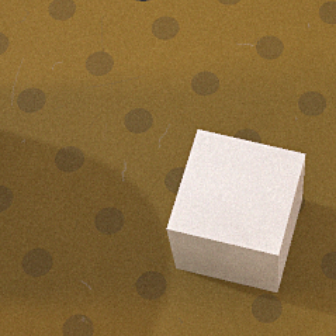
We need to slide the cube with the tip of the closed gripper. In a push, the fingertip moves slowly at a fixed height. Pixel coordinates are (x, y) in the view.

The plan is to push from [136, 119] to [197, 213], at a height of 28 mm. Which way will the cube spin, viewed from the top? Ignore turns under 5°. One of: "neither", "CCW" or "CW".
CCW
